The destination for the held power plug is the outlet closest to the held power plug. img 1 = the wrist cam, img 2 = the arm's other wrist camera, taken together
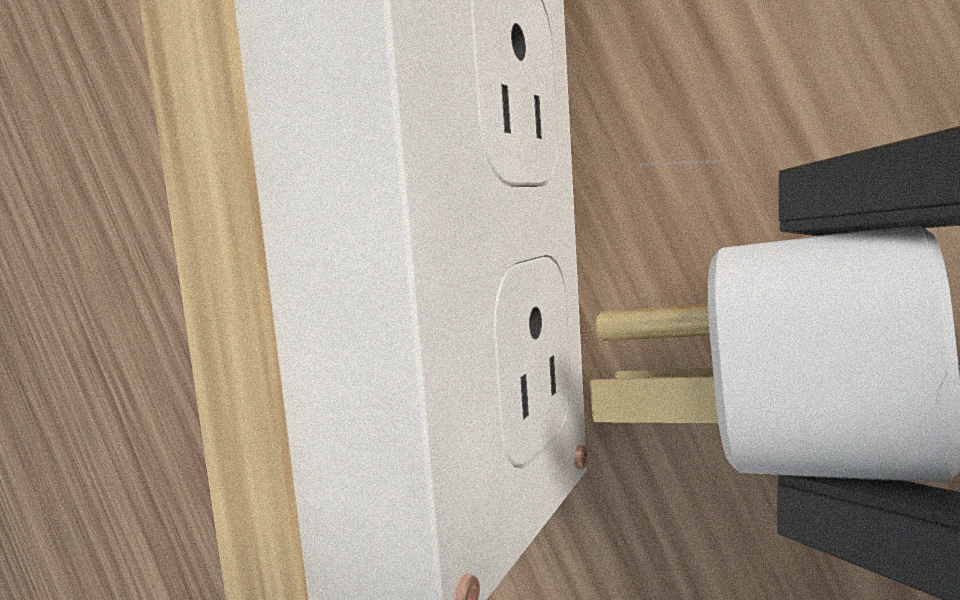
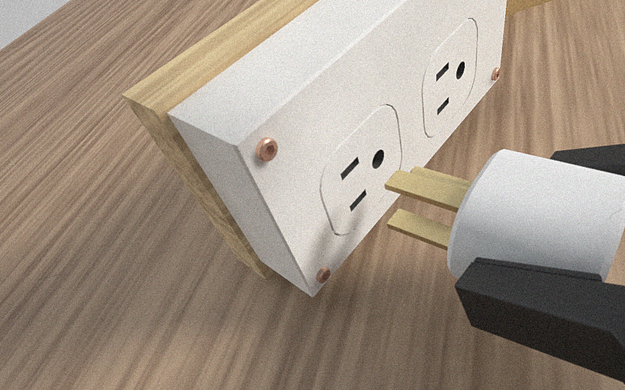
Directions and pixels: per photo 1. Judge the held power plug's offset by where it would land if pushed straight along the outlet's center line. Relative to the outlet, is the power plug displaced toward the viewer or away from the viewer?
Toward the viewer

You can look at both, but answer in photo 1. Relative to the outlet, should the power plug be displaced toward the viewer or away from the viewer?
Away from the viewer

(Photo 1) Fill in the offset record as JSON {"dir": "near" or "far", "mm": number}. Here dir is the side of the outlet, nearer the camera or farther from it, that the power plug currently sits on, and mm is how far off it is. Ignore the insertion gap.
{"dir": "near", "mm": 1}

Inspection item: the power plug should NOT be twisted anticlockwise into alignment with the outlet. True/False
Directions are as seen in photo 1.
False

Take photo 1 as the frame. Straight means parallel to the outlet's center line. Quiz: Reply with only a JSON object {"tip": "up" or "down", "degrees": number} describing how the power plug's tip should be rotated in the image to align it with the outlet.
{"tip": "up", "degrees": 5}

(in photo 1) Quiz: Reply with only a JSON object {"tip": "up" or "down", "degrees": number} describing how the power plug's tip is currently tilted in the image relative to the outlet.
{"tip": "down", "degrees": 5}

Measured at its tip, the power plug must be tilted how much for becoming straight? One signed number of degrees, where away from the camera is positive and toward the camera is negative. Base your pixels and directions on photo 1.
-2°

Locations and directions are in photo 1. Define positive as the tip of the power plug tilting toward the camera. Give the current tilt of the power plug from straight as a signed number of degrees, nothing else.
-2
